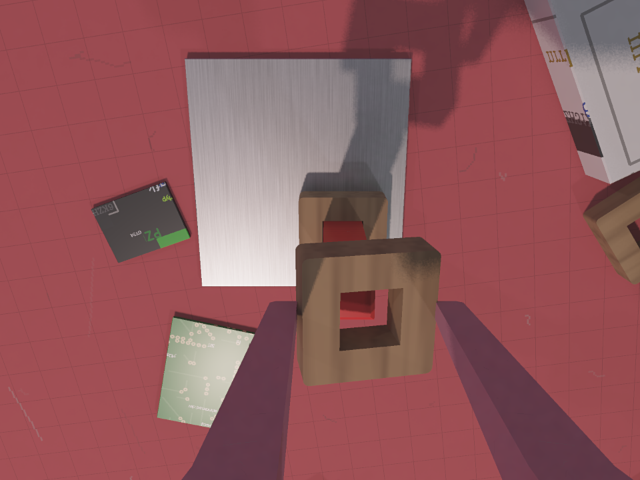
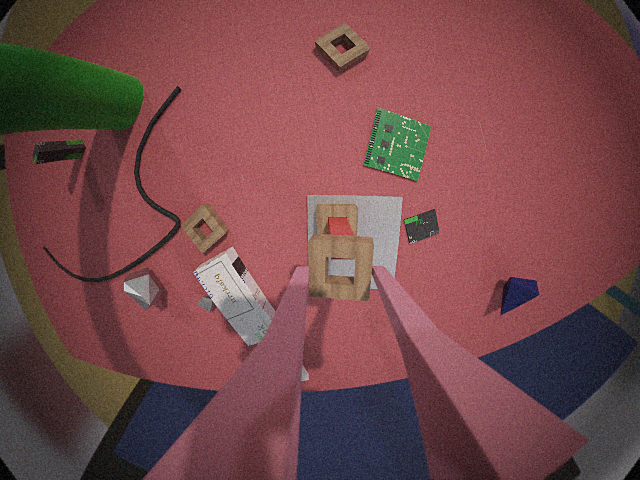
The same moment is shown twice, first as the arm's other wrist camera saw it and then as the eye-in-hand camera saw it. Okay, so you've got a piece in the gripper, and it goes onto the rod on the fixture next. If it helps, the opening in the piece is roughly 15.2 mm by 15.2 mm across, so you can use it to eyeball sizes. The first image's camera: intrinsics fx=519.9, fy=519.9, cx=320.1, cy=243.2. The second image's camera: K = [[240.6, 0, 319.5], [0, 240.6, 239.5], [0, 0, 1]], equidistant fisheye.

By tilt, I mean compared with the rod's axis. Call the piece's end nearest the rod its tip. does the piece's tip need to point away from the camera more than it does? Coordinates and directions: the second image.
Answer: no

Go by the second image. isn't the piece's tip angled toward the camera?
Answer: no

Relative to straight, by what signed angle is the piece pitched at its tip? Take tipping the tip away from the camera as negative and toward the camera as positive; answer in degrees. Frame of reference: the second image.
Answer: -3°

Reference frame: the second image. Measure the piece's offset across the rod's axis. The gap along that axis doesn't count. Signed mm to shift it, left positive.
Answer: -2.7 mm

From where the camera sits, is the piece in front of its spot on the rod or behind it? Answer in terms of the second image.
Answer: behind

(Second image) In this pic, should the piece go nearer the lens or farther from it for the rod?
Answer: Nearer

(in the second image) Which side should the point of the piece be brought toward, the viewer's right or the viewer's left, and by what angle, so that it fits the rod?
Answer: The viewer's left, 10°

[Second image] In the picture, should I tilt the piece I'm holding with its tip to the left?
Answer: Yes
